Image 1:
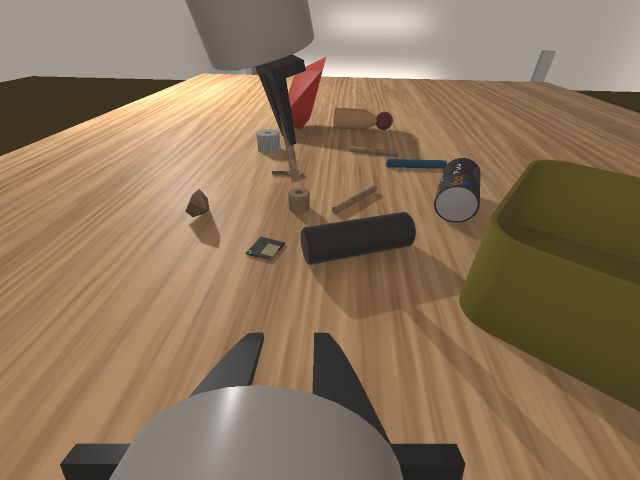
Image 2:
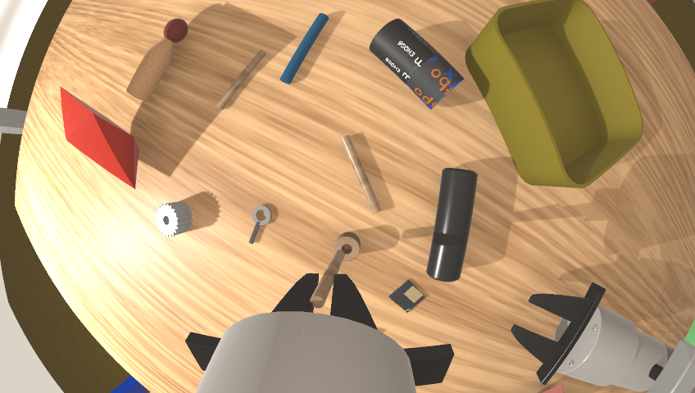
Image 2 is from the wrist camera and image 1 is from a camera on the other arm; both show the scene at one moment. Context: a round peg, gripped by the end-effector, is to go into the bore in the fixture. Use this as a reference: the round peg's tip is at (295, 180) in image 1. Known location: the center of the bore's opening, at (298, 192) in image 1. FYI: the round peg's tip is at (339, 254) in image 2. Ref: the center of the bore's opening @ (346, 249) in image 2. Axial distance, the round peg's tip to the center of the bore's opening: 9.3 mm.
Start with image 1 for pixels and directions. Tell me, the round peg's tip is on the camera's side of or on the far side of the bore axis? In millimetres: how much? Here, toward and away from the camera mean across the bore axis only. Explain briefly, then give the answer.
Image 1: tip at (295, 180), bore at (298, 192)
Image 2: tip at (339, 254), bore at (346, 249)
Let g be the gap along the axis, d the offset away from image 1's camera, and s the offset to the right in image 1
s ≈ -2.3 mm
In image 1 it looks 9.7 mm out along the axis: 0.89 g + 0.46 d = 9.7
In image 2 it looks -3.3 mm across the axis (right is positive): -1.0 d + 0.07 s = -3.3
Solving: g = 9.3 mm, d = 3.1 mm
=> 3.1 mm to the far side
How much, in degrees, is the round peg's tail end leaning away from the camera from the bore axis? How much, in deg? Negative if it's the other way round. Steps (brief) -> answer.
If it were straight, the round peg would be seen about 65° from end-on
It's seen about 67° from end-on
Its tail end leans 67 - 65 = 2° away from the camera, so its tip points towards the camera
=> 2
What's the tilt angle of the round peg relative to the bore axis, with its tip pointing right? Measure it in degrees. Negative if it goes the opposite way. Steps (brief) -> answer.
Tip at (295, 180)
20 mm back along its center line: (291, 156)
If it were straight, that would be at (294, 157)
The difference has a component of 3.2 px left
At about 1.27 px/mm, that's 3.2 / 1.27 = 2.5 mm
Its tail end leans asin(2.5 / 20) = 7° that way, so its tip points right
=> 7
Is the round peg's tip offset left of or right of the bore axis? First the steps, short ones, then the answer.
Tip at (295, 180), bore at (298, 192)
Gap along the axis ≈ 9.3 mm
Pushed straight in, it lands at (295, 190)
Its miss has a component of 2.7 px left
Scale that way ≈ 1.19 px/mm
Offset = 2.7 / 1.19 = 2.3 mm
=> Left
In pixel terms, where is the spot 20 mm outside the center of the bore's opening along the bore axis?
(298, 169)
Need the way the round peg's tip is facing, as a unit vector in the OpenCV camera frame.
[0.12, 0.82, 0.56]
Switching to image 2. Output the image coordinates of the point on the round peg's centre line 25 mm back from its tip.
(331, 271)
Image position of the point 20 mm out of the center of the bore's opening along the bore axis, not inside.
(344, 257)
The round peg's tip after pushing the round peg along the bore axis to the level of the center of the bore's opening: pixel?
(341, 250)
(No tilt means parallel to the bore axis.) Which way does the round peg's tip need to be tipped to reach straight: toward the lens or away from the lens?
Away from the lens, by 7°.
